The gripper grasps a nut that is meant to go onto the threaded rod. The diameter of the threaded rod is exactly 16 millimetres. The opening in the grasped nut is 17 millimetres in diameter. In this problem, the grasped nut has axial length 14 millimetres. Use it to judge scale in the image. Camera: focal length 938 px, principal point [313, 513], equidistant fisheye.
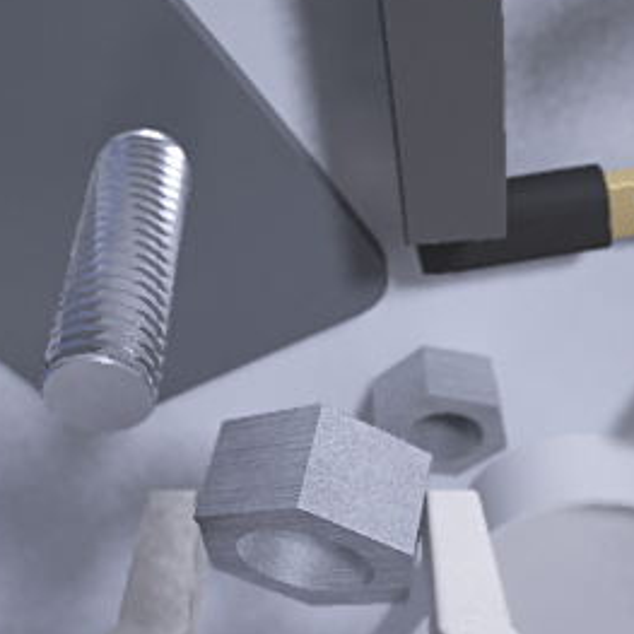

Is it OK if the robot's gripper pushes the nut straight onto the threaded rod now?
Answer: No. Swing the nut's tail end 11 degrees to the right and 9 degrees nearer to the camera, pivoting on its leading end. Move the nut 30.2 mm to the left and 0.7 mm nearer to the camera. Then slide it straight on.
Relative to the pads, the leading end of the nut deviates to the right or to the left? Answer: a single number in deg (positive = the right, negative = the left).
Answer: 12
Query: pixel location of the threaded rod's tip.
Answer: [97, 398]
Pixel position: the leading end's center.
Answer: [328, 465]
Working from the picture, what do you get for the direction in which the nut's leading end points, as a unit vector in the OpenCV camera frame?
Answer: [0.21, -0.88, 0.43]
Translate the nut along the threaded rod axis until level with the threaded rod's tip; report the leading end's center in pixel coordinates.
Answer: [327, 420]
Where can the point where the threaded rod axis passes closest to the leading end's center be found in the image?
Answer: [89, 443]
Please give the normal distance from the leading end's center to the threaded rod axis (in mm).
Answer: 30.2 mm
